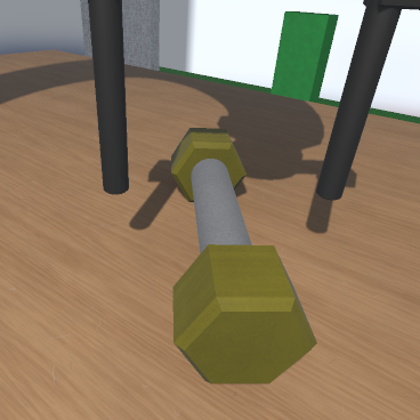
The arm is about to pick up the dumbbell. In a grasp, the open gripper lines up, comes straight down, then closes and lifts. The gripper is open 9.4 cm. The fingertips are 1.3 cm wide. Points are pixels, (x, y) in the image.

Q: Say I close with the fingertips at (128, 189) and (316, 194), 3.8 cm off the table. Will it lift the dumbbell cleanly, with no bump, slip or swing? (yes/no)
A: no
